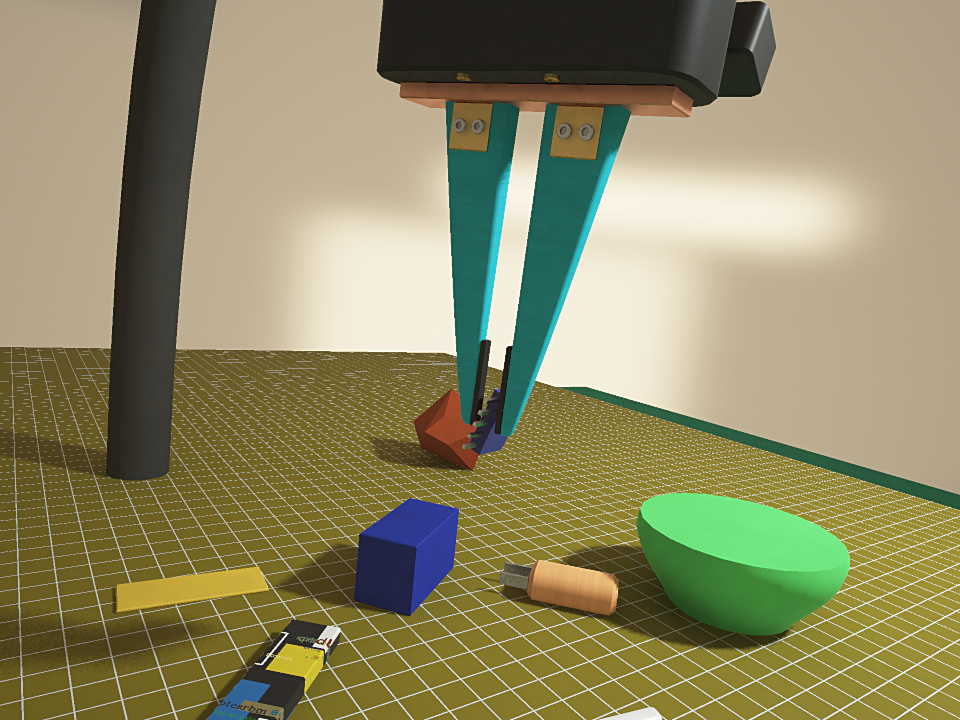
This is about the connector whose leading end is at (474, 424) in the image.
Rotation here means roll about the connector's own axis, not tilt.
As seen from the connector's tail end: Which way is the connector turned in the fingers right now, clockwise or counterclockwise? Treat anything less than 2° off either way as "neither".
Counterclockwise
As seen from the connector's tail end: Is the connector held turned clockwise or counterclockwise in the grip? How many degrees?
15° counterclockwise
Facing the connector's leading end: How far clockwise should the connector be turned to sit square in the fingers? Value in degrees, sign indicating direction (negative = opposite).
-15
